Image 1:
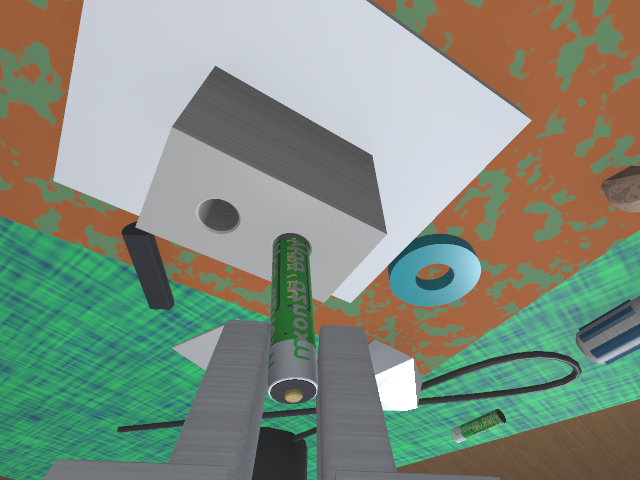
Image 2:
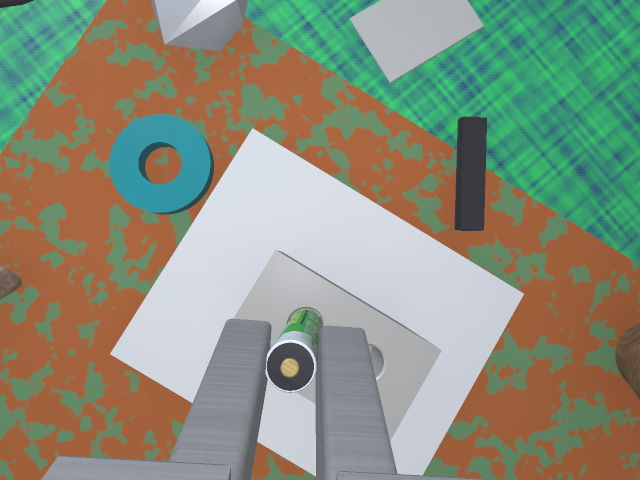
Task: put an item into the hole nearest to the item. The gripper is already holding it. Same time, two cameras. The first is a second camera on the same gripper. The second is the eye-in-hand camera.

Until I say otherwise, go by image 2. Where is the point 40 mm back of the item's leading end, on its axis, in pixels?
[292, 361]
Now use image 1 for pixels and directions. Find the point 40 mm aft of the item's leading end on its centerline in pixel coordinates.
[293, 374]
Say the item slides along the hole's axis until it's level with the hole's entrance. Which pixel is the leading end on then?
[290, 248]
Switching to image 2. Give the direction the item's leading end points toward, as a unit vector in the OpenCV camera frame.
[0.03, 0.04, 1.00]
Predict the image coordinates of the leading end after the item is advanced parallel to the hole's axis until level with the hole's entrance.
[305, 326]
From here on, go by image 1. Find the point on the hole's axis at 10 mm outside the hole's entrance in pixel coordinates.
[288, 273]
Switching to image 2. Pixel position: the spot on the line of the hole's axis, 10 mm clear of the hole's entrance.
[306, 332]
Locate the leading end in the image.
[305, 326]
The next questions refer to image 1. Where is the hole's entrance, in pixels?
[291, 248]
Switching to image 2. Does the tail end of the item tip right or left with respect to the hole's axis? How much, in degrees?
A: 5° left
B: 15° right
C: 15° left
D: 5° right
A
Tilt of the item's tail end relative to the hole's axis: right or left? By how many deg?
Left, 5°
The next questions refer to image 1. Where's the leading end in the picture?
[290, 250]
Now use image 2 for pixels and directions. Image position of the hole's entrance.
[305, 326]
